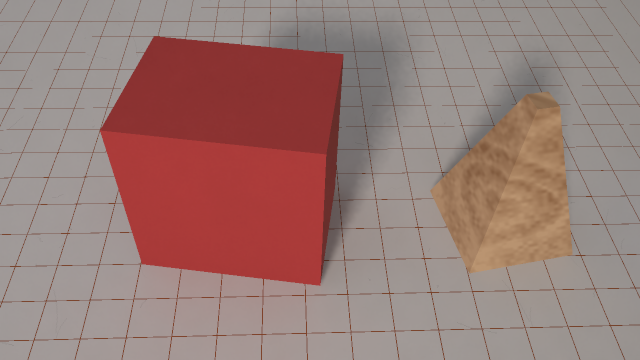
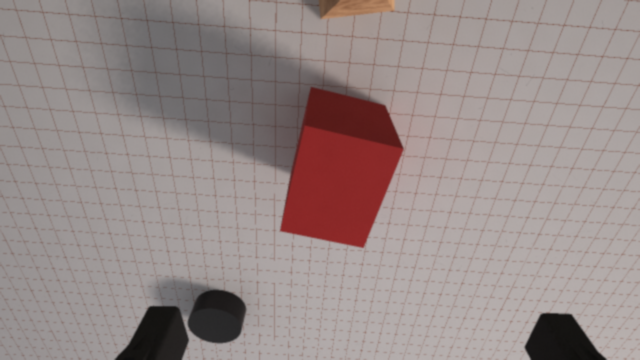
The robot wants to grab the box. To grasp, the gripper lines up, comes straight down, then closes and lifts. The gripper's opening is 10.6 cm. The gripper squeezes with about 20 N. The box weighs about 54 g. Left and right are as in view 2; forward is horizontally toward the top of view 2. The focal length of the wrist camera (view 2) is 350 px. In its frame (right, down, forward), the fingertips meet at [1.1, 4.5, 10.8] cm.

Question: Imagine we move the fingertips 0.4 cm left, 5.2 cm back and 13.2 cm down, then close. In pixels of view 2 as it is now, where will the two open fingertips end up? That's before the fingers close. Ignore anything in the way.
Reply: [259, 210] and [409, 212]

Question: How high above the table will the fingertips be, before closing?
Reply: 2.0 cm

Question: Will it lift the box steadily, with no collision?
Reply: No
